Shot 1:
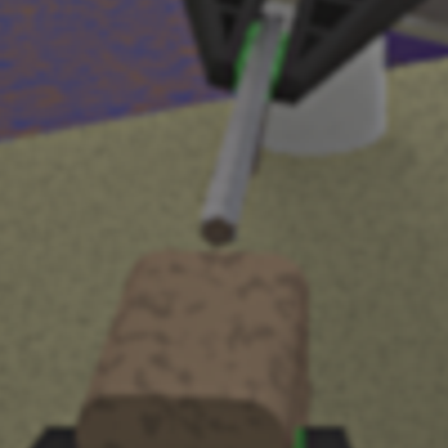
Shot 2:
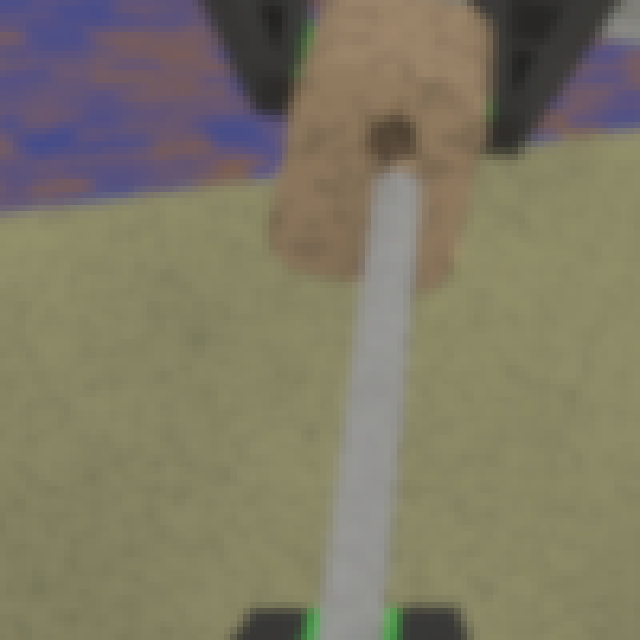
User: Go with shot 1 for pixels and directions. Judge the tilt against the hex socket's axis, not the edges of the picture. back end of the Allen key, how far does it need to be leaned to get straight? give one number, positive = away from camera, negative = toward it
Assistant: -8°
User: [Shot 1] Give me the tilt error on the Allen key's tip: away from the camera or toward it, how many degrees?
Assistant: Toward the camera, 8°
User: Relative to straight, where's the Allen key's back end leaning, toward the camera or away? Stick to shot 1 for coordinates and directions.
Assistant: It's leaning away from the camera.
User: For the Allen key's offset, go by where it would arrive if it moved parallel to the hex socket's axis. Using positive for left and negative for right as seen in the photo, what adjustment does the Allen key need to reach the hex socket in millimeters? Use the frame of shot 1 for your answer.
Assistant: -1 mm
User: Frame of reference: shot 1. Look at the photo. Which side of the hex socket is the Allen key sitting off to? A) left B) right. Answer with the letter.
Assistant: A
